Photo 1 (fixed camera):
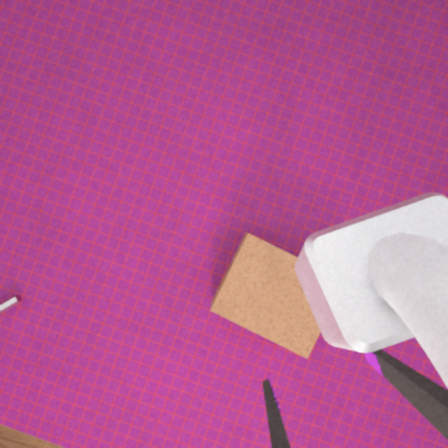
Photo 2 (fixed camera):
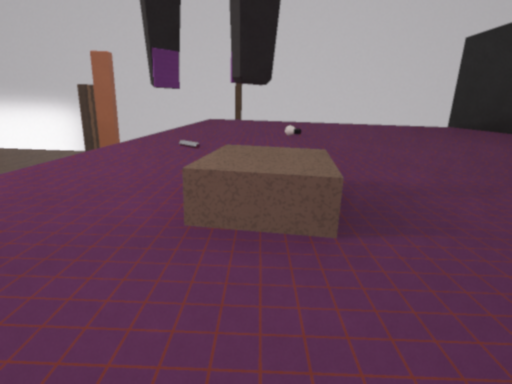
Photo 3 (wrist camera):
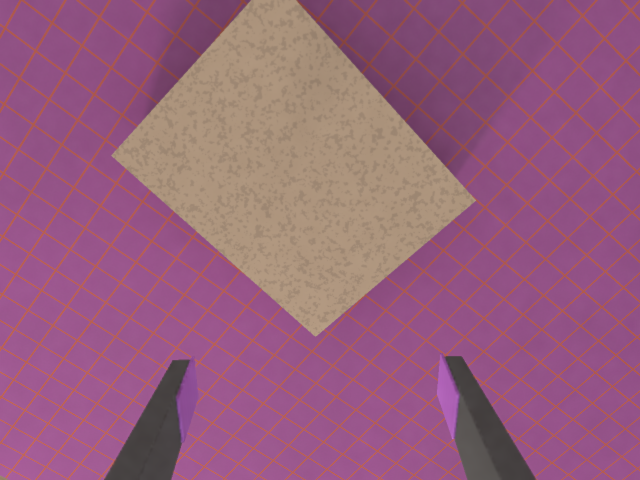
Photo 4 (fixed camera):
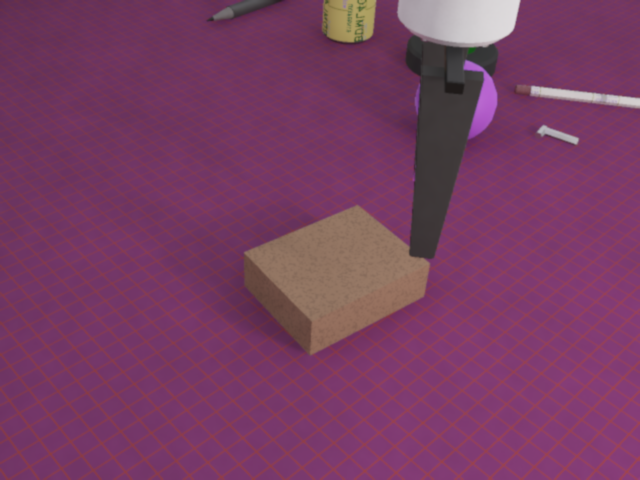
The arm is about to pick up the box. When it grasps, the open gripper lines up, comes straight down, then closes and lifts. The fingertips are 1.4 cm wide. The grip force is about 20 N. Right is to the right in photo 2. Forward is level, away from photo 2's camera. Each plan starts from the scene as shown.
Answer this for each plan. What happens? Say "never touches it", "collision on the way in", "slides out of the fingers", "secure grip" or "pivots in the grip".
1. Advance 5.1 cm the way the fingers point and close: slides out of the fingers
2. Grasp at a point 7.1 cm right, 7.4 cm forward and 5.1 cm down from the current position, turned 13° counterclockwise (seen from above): slides out of the fingers
